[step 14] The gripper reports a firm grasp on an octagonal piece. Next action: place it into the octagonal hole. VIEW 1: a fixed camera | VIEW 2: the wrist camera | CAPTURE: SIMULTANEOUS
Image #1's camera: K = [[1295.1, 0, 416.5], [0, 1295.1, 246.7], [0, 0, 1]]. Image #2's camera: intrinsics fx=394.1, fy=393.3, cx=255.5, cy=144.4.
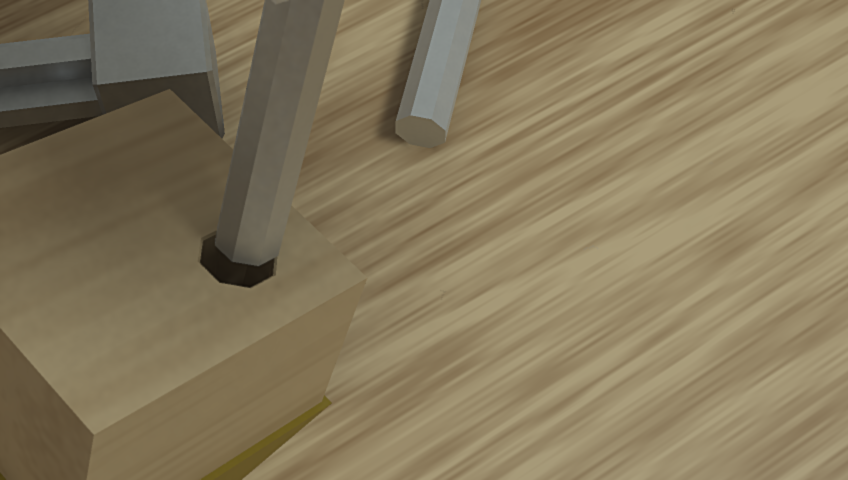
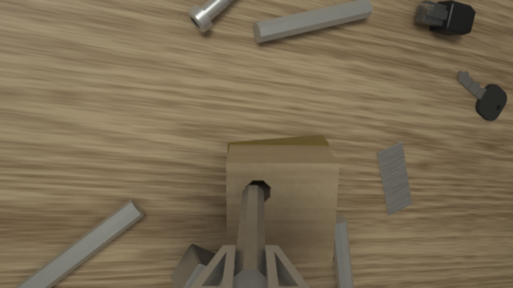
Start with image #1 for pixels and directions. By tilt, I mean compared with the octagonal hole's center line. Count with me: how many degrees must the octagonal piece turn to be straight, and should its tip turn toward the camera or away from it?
2 degrees, away from the camera.
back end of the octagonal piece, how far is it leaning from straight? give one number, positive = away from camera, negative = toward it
+2°
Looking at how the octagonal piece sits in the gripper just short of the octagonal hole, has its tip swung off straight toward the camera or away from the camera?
Its tip has swung 2° toward the camera.
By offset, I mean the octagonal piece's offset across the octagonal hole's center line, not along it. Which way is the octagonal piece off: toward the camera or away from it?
Away from the camera, 2.4 mm.
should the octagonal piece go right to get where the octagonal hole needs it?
no
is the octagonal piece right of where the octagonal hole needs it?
yes
